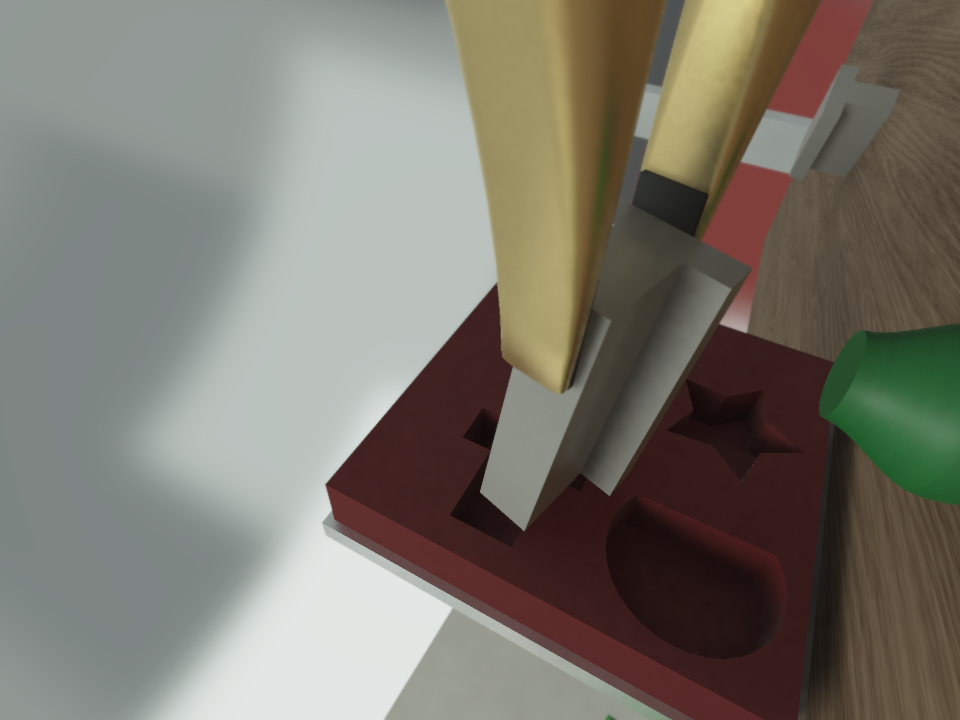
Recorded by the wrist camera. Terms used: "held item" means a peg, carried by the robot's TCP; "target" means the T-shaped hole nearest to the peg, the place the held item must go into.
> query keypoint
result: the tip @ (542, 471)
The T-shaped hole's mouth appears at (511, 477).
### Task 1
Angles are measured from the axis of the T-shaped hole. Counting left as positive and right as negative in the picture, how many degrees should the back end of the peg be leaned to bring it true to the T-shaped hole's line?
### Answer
5°

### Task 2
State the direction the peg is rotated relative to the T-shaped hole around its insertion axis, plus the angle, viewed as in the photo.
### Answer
clockwise, 14°

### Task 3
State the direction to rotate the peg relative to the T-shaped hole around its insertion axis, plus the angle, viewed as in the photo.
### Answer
counterclockwise, 14°

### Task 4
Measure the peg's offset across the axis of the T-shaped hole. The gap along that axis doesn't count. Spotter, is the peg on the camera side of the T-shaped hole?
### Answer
Yes

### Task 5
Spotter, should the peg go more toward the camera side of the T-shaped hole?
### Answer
No
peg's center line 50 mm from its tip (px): (591, 347)
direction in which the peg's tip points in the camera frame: [-0.13, 0.68, 0.72]
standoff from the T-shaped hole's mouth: 0.010 m
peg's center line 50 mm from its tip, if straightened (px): (570, 343)
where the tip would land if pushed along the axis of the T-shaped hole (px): (538, 489)
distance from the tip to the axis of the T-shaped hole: 0.009 m
